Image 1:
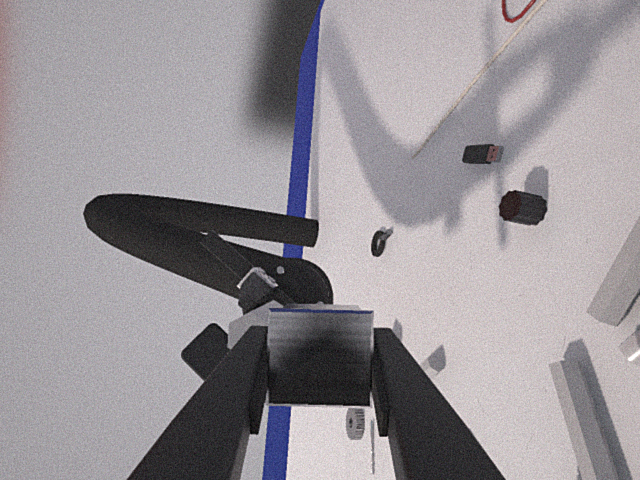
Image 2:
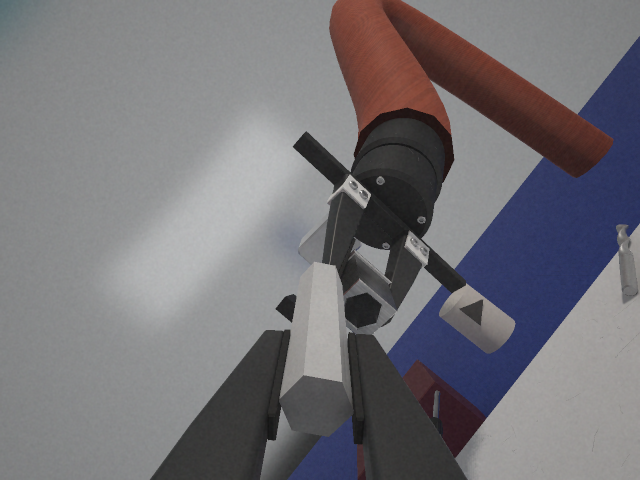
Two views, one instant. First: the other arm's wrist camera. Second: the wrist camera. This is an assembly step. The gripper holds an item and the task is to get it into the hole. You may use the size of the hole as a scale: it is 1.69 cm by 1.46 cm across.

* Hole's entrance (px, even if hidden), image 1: [321, 336]
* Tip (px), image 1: [248, 335]
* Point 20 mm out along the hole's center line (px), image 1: [322, 326]
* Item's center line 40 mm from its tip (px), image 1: [265, 322]
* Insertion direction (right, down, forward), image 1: [-0.02, -0.07, -1.00]
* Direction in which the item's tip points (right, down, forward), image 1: [0.00, -0.09, -1.00]
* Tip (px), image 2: [321, 280]
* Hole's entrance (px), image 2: [362, 311]
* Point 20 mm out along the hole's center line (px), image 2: [366, 337]
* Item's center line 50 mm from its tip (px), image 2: [318, 353]
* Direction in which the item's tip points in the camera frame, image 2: [0.02, -0.28, 0.96]
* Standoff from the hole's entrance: 11 mm
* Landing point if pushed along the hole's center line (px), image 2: [321, 270]
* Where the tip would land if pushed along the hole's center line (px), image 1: [242, 341]
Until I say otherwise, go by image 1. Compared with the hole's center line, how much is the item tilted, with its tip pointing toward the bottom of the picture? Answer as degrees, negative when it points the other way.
-1
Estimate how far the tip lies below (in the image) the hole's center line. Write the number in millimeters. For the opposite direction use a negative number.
+2
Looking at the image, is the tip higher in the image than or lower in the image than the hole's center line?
Lower
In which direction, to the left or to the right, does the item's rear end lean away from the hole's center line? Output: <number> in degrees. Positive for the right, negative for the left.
-1
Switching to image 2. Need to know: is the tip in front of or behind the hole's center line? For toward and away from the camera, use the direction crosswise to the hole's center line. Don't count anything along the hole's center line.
In front
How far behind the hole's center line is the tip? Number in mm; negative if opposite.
-20
